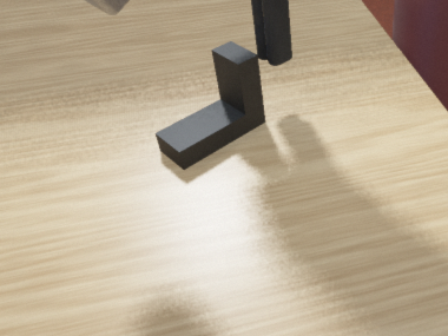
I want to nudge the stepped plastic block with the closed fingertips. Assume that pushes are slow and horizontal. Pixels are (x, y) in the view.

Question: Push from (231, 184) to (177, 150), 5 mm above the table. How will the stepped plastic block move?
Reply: It slides, and turns clockwise by about 30° (seen from above).

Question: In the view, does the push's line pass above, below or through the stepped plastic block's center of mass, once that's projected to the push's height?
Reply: Below it

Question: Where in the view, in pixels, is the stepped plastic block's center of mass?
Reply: (222, 108)

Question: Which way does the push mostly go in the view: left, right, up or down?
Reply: left
